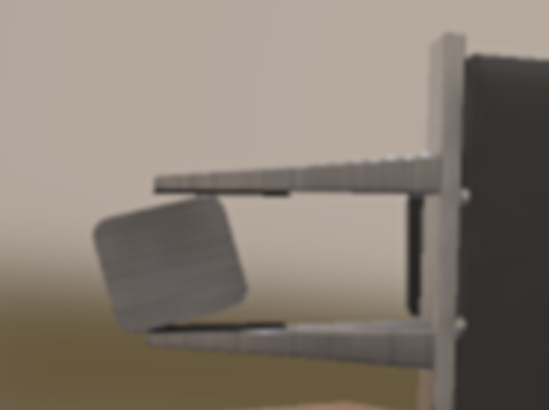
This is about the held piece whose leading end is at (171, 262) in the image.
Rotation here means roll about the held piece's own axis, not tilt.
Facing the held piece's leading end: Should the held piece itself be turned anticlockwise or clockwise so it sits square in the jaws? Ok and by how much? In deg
clockwise, 16.3°
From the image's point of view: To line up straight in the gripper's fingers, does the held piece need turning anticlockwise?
no
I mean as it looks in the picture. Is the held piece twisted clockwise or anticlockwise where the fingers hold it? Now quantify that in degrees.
anticlockwise, 16.3°
